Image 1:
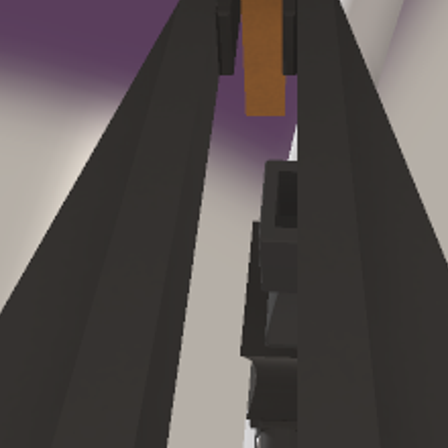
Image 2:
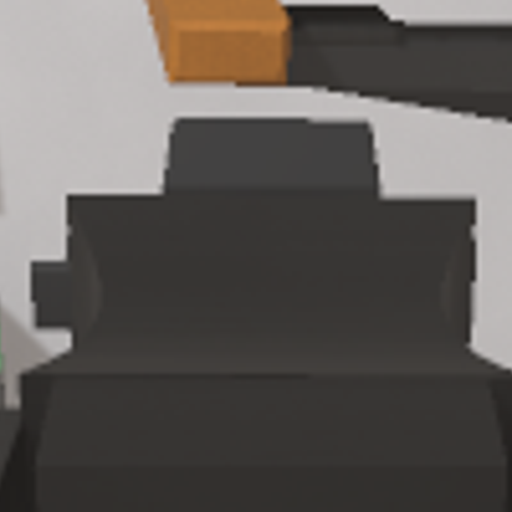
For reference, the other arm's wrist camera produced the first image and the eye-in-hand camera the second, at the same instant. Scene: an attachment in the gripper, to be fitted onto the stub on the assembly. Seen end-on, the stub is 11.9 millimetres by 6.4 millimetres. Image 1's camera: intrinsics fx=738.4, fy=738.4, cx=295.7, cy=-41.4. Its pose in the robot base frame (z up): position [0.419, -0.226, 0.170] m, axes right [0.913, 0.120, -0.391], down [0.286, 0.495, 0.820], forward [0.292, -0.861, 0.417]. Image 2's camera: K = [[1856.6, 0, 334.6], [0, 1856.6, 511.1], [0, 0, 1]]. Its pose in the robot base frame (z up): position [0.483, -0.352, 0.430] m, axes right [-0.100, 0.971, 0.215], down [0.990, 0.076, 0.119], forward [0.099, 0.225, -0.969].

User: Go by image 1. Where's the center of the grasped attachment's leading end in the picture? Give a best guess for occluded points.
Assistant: [294, 198]
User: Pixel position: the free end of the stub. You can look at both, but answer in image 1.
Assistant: [266, 96]
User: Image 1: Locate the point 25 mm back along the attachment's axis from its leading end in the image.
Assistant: [294, 271]
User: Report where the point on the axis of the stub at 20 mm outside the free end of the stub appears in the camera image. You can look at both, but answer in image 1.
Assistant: [268, 179]
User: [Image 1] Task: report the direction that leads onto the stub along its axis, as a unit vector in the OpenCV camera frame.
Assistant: [0.00, -0.87, -0.50]
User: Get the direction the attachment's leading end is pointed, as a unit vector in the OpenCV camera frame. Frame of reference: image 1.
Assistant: [0.00, -0.80, -0.61]
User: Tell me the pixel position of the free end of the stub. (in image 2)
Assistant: [229, 55]
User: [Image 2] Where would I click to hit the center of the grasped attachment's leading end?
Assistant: [271, 183]
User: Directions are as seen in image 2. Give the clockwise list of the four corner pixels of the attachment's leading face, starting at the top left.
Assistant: [170, 116], [372, 118], [368, 248], [174, 247]
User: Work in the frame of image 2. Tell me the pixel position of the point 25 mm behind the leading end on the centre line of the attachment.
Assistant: [271, 295]
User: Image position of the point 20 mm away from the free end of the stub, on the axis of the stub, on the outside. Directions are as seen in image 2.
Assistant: [254, 119]
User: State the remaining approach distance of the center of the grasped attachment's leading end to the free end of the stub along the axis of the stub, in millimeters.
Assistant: 23.6 mm
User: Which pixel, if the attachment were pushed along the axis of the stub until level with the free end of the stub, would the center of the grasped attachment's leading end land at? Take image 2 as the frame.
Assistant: [241, 101]
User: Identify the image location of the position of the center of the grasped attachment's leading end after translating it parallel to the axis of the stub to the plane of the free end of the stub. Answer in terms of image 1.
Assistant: [294, 101]
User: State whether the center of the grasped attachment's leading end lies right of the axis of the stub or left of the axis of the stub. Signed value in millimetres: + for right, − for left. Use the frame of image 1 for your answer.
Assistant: +4.7
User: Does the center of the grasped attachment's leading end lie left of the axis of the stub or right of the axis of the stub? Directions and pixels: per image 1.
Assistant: right
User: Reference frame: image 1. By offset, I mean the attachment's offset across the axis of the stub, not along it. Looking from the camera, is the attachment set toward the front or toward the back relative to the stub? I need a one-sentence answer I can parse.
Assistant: It is set toward the front.
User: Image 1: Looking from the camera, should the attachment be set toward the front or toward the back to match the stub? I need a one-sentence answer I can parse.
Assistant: It should be set toward the back.
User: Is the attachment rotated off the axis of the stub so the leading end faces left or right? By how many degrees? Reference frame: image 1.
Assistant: 0 deg
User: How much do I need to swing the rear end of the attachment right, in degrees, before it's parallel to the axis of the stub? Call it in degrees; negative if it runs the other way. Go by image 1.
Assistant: 0
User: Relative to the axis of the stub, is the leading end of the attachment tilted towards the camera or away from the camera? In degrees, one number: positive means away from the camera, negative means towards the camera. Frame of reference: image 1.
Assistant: -7
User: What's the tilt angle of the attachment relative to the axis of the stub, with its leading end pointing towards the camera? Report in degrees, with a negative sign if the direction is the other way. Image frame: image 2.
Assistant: -3
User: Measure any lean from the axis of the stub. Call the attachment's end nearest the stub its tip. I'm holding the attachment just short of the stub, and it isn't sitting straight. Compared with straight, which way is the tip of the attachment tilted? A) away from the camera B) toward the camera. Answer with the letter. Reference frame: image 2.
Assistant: A
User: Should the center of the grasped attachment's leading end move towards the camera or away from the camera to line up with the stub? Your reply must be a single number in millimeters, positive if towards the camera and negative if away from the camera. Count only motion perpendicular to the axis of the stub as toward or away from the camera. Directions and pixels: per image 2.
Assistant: +4.9
